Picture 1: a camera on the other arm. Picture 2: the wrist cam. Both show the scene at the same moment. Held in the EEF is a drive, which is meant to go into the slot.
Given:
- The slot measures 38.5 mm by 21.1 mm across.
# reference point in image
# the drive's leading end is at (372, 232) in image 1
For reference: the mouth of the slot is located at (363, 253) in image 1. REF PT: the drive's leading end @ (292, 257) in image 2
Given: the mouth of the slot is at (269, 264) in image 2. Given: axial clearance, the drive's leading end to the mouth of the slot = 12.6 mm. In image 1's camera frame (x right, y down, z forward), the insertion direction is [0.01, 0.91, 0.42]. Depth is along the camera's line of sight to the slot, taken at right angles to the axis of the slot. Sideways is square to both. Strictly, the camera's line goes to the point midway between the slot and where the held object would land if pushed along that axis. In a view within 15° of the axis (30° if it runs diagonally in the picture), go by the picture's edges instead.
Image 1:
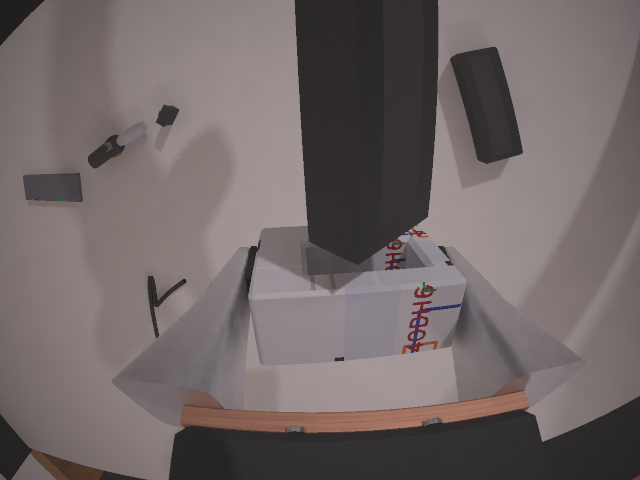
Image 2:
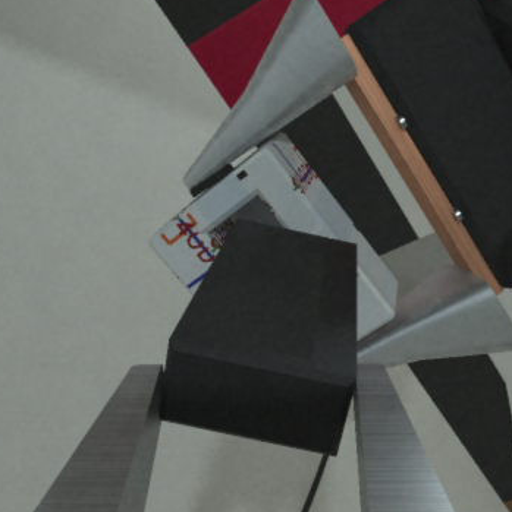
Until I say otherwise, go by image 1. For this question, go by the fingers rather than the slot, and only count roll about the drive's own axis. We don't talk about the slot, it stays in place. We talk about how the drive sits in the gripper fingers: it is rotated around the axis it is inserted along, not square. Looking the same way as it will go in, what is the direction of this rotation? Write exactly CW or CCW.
CW

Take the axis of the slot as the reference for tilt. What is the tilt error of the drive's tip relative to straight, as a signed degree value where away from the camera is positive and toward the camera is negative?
+5°

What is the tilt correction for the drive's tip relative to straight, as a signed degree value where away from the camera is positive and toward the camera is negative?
-5°

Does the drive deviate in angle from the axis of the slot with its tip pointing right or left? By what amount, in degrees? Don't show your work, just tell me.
1 degree right

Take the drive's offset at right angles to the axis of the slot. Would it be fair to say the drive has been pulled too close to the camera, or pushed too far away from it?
pulled

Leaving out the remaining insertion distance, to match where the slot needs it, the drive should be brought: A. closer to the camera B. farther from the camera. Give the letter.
B

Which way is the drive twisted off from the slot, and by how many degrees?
Counterclockwise, 40°
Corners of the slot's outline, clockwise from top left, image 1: (305, 243), (407, 237), (428, 264), (308, 272)
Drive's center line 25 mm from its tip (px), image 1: (374, 148)
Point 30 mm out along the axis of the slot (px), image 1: (366, 165)
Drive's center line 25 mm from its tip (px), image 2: (284, 287)
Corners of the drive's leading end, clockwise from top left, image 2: (242, 222), (351, 246), (340, 292), (234, 269)
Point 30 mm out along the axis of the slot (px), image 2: (248, 302)
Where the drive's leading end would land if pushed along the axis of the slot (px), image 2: (299, 244)
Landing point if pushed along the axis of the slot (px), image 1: (371, 270)
